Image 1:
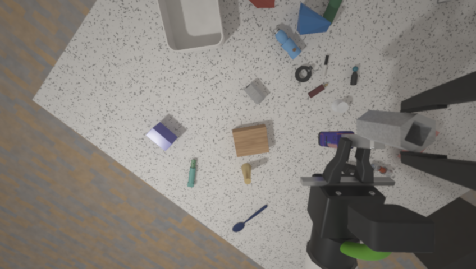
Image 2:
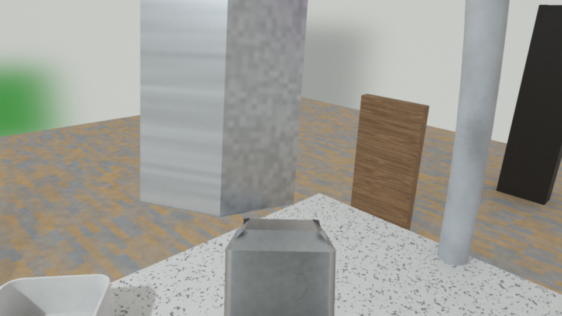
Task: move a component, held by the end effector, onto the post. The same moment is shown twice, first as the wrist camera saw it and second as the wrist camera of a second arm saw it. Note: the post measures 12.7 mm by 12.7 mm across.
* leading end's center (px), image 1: [369, 125]
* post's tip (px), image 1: [379, 141]
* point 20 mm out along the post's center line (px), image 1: [398, 142]
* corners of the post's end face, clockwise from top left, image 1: [373, 135], [385, 135], [385, 147], [373, 147]
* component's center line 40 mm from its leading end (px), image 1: [413, 133]
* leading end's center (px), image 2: [219, 192]
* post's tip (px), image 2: [281, 224]
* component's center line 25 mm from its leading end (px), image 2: [224, 31]
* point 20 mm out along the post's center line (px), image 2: [284, 68]
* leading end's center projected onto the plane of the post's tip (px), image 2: [218, 209]
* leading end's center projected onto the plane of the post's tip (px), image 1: [367, 125]
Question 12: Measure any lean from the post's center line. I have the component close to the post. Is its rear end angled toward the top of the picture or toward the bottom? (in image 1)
Bottom
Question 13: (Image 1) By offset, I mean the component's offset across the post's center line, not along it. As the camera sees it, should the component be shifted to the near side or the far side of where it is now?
the far side
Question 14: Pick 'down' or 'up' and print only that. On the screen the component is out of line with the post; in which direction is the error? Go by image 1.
up
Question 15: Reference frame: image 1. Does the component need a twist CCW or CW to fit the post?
It needs a 21° twist CCW.
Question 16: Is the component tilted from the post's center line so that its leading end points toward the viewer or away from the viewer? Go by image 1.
toward
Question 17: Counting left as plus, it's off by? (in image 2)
8.9 mm
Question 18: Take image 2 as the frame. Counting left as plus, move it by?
-8.9 mm
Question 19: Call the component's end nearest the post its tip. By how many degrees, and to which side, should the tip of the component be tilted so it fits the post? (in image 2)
2° to the right
